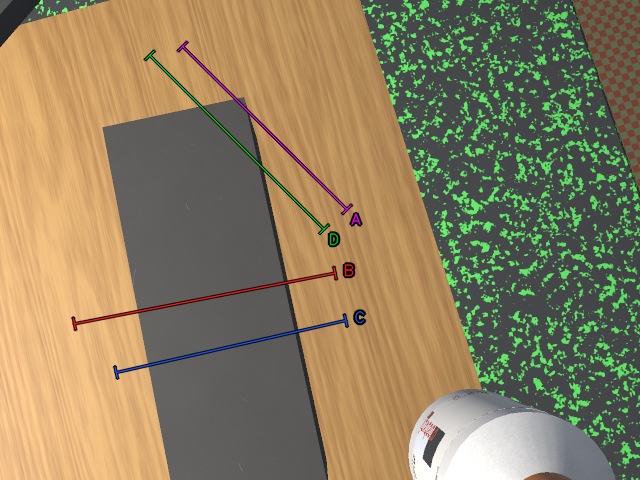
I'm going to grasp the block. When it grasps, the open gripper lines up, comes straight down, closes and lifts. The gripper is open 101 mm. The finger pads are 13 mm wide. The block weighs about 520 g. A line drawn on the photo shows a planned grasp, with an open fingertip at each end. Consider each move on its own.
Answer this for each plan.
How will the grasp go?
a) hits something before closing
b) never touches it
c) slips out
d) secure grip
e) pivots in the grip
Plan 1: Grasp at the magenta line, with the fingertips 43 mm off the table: c
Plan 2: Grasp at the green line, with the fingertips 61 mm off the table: c
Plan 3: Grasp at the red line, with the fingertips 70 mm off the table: b
